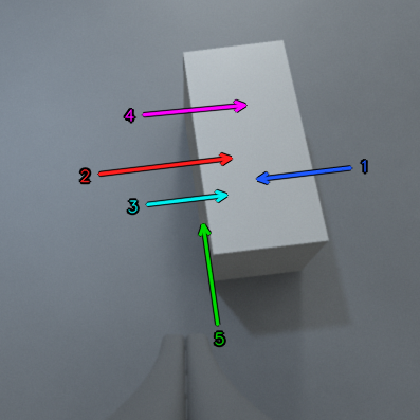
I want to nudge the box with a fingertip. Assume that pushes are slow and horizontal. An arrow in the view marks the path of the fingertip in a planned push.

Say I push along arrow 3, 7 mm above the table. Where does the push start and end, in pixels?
From (147, 204) to (225, 195)

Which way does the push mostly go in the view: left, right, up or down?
right

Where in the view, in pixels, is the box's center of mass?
(244, 165)

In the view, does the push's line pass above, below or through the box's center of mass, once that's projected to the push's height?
Below it

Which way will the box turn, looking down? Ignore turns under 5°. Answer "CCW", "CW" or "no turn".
CCW
